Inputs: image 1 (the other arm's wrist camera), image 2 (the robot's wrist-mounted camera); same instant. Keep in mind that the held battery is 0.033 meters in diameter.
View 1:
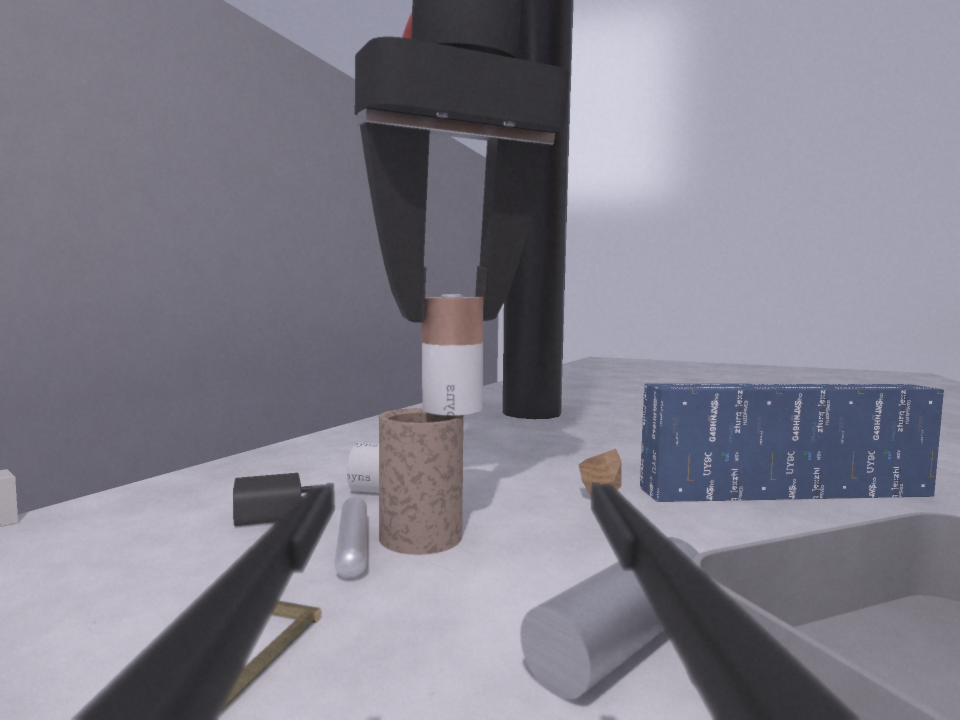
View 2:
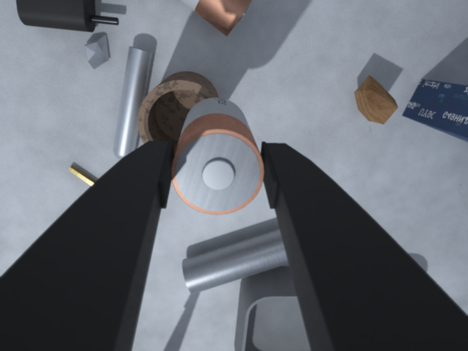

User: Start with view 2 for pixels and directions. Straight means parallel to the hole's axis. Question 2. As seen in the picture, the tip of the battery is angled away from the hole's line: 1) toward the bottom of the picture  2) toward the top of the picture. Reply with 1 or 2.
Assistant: 2
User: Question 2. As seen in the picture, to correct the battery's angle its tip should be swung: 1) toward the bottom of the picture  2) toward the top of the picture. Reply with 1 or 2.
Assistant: 1
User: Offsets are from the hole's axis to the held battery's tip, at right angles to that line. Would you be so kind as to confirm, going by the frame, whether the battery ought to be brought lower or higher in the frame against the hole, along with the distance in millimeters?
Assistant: Higher, 2.0 mm
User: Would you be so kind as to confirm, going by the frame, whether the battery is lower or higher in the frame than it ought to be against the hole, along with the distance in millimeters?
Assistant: Lower, 2.0 mm
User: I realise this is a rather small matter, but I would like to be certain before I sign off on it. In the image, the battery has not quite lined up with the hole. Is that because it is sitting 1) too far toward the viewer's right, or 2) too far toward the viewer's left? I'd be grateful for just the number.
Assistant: 1
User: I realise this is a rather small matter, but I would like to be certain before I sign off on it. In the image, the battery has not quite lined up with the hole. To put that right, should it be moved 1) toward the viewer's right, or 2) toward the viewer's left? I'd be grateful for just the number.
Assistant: 2
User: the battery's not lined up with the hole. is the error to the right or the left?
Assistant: to the right
